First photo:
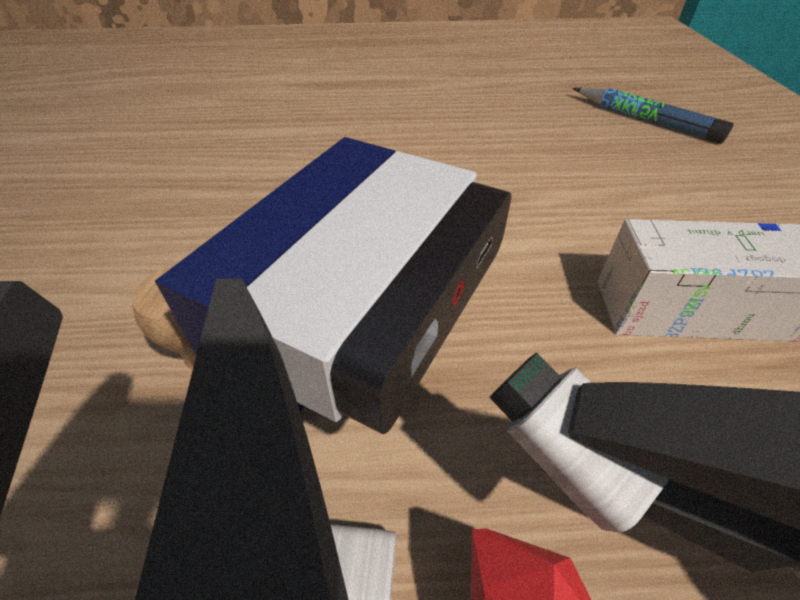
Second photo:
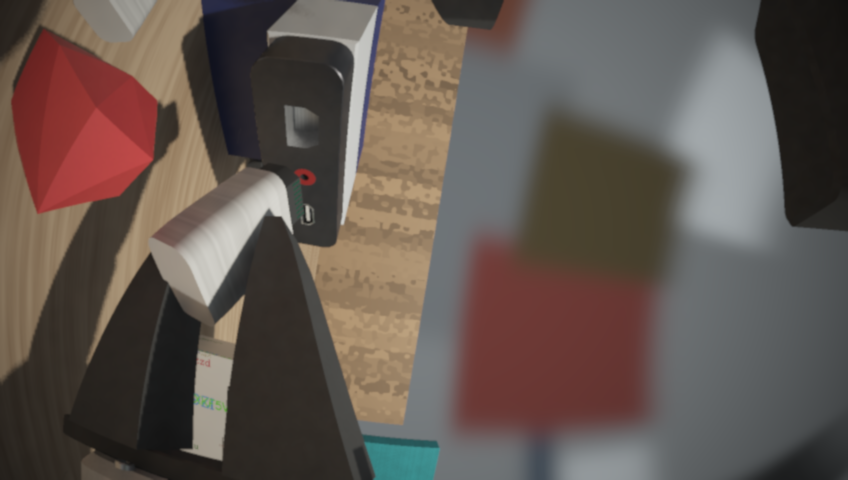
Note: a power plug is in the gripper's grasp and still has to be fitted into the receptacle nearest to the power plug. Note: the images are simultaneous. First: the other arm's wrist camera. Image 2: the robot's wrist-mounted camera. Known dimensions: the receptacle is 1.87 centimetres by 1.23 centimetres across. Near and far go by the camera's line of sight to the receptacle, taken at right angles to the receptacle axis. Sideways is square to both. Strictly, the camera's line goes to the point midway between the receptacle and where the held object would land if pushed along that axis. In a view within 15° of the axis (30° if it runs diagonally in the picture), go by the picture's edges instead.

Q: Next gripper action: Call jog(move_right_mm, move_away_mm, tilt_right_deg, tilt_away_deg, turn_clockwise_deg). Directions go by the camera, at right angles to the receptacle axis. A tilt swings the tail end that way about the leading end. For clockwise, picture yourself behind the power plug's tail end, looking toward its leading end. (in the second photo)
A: jog(-3.7, 0.5, 23, 9, 12)
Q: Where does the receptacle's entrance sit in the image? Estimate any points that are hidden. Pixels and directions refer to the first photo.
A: [425, 344]
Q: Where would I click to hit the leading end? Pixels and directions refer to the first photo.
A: [515, 372]
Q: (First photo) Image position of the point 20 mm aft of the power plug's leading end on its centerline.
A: [567, 425]
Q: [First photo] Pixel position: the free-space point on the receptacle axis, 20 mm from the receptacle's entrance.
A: [485, 369]
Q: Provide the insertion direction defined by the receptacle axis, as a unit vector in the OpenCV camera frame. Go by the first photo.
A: [-0.88, -0.35, 0.33]
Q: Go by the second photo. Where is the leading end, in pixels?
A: [287, 192]
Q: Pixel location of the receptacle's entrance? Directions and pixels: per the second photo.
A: [302, 128]
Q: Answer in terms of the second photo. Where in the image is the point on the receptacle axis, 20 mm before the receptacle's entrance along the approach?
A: [284, 168]
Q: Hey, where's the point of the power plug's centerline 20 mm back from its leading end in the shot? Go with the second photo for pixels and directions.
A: [244, 227]
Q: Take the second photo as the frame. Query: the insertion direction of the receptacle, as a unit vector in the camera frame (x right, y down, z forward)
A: [0.05, -0.82, 0.58]
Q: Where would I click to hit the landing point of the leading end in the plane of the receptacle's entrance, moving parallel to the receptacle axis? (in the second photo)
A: [311, 131]
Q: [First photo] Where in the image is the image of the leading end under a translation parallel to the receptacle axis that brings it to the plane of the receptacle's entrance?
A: [426, 335]
